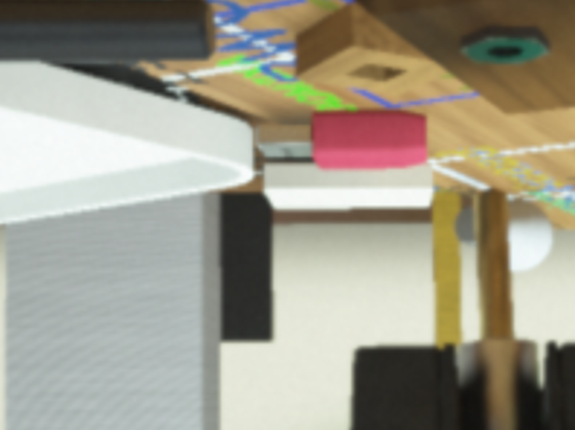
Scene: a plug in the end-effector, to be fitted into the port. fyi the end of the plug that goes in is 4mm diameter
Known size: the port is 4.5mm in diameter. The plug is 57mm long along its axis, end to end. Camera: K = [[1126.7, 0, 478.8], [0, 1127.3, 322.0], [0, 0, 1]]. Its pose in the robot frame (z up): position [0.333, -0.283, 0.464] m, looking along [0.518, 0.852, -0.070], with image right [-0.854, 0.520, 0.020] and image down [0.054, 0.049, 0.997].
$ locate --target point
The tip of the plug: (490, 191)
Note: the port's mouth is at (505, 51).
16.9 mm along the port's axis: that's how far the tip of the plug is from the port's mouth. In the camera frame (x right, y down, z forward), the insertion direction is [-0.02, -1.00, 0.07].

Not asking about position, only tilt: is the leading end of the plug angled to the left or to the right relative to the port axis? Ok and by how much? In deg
1° left

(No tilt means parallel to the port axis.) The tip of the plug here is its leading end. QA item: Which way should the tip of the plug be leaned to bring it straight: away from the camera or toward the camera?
The tip should be leaned 7° toward the camera.

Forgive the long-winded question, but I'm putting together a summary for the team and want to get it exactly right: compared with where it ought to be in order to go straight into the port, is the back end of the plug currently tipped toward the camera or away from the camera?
Toward

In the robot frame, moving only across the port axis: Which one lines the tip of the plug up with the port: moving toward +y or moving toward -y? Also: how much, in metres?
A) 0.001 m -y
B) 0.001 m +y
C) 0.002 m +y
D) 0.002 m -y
C

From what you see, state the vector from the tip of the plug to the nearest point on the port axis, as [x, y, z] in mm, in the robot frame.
[-1.1, 2.2, 0.0]

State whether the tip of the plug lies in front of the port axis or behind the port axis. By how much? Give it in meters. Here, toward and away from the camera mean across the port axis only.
0.001 m in front

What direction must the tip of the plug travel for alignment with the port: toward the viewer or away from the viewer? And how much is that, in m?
0.001 m away

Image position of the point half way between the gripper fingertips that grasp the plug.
(501, 382)

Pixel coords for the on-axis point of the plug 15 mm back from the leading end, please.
(496, 319)

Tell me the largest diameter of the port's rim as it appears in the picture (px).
38

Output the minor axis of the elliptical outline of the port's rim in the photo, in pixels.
12

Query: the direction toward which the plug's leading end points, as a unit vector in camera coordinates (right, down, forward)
[-0.04, -0.98, 0.19]

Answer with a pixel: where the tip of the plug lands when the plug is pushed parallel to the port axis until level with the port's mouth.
(487, 48)

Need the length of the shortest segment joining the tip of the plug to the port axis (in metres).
0.002
